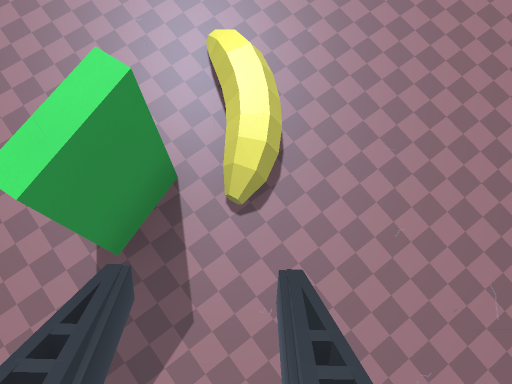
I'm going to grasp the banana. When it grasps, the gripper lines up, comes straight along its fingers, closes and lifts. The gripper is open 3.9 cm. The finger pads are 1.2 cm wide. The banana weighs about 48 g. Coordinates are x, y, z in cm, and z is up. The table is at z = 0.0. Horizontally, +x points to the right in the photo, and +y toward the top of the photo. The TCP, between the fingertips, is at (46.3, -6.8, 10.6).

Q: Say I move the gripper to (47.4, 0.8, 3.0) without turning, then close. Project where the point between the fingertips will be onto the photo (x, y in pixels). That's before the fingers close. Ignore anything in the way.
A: (246, 143)

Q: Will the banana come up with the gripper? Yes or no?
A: No
